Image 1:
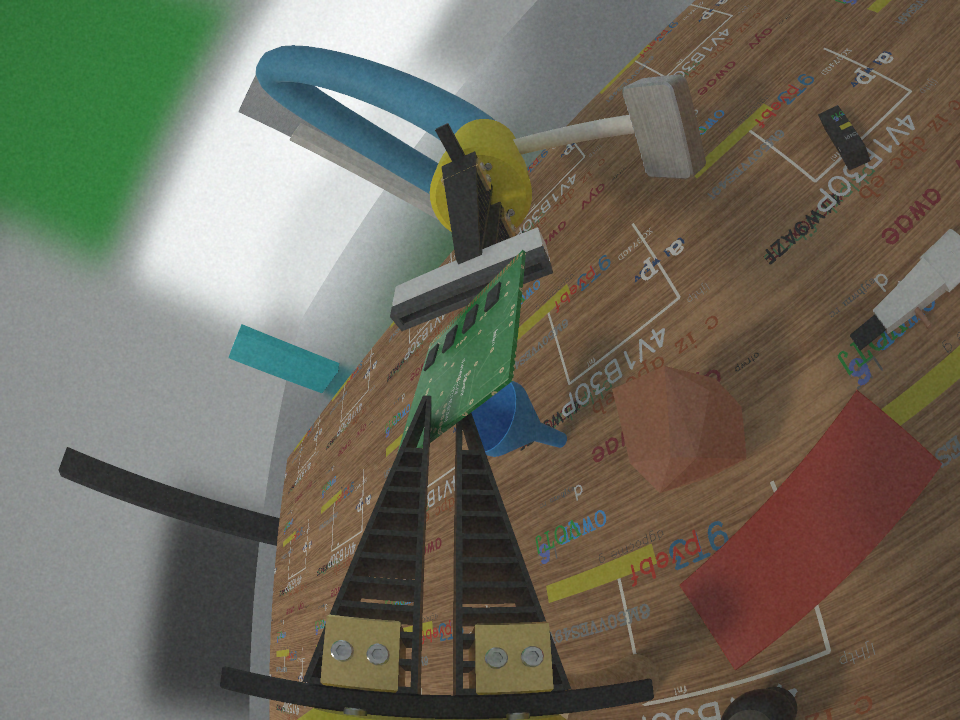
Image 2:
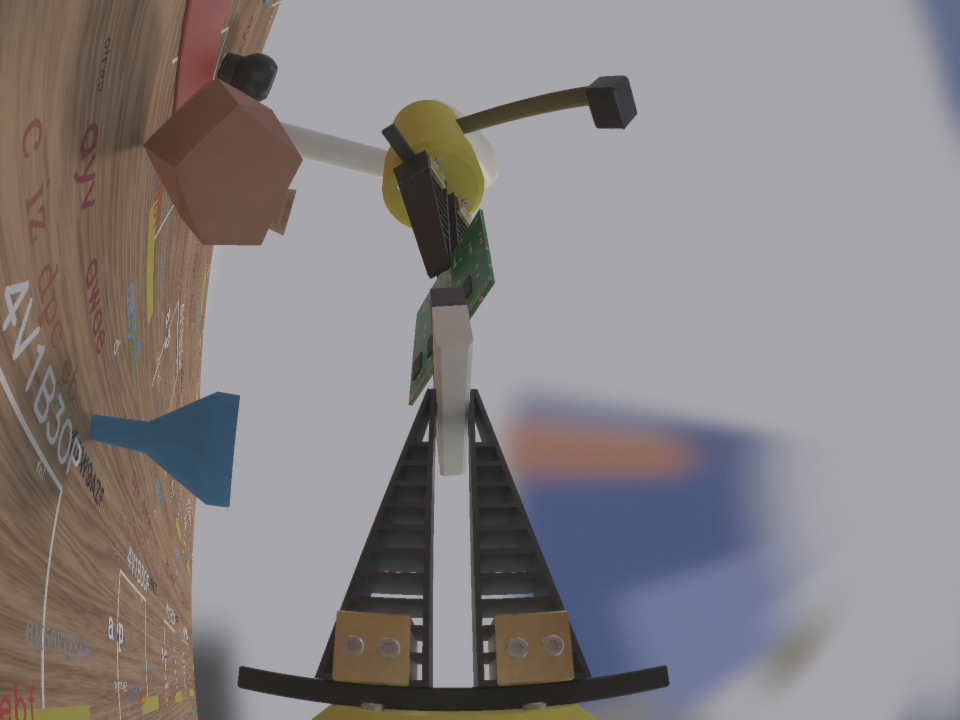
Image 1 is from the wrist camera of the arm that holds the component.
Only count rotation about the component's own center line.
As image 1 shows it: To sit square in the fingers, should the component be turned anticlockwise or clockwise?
Anticlockwise

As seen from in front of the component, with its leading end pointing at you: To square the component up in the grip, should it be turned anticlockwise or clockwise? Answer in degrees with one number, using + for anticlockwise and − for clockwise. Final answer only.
-32

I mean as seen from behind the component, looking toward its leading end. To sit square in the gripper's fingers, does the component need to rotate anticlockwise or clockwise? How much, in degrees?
32° anticlockwise

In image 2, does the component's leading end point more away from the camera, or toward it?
Toward
